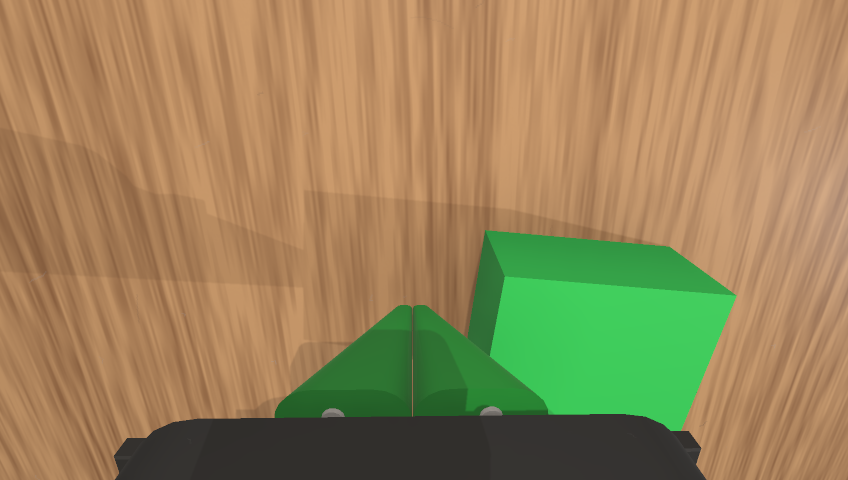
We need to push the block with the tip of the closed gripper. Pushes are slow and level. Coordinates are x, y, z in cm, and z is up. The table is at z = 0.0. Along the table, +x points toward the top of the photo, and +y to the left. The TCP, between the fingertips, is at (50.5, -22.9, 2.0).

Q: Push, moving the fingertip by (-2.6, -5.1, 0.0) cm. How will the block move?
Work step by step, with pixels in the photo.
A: The push goes from (412, 317) to (545, 374).
In the photo, it goes mostly right.
The center of mass is at (577, 335).
The push's line passes below the center of mass.
Pushing right, below the center of mass, turns it counterclockwise.
Answer: It slides, and turns counterclockwise by about 25° (seen from above).
